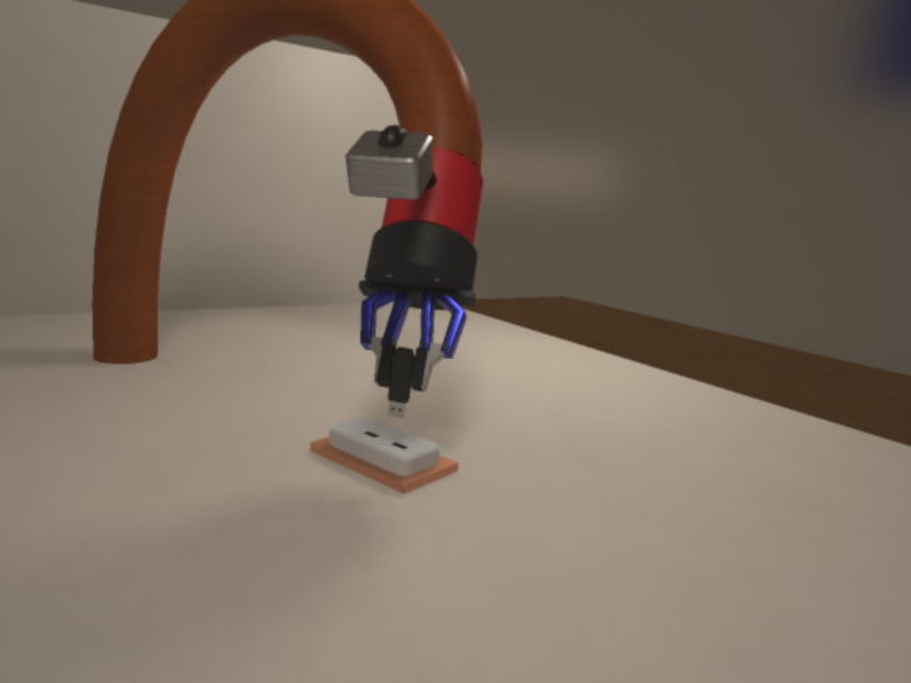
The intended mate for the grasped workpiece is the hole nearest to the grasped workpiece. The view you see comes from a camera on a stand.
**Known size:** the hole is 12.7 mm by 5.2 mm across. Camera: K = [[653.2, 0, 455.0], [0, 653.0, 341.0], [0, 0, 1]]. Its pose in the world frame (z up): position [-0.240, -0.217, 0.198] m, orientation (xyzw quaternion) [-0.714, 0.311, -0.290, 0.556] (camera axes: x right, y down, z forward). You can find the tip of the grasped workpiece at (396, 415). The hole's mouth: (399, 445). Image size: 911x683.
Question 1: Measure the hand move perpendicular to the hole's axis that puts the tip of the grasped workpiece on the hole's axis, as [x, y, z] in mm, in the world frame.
[5.8, 0.5, 0.0]
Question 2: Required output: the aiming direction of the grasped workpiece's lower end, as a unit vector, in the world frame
[-0.01, 0.09, -1.00]
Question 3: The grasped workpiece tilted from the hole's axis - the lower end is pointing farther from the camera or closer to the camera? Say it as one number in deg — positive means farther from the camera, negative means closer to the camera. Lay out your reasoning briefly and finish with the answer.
If it were straight, the grasped workpiece would be seen about 71° from end-on
It's seen about 68° from end-on
Its upper end leans 71 - 68 = 3° closer to the camera, so its lower end points farther from the camera
Final answer: +3
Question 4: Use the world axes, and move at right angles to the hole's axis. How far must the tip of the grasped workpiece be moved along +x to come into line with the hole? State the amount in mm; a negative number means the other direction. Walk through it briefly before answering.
Move right ≈ 3.6 mm, along [0.69, -0.72, 0.00]
Move farther from the camera ≈ 4.5 mm, along [0.72, 0.69, 0.00]
x: 3.6 × 0.69 + 4.5 × 0.72 = 5.7 mm
Final answer: +5.7
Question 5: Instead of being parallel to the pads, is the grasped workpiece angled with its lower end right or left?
left
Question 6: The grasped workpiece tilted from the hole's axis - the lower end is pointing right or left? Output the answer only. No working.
left
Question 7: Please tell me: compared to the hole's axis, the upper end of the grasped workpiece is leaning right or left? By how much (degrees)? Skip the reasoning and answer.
4° right
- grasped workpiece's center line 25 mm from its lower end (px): (400, 382)
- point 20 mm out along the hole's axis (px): (401, 419)
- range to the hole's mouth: 48.3 cm
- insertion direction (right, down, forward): [-0.07, 0.97, 0.21]
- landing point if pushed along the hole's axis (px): (394, 448)
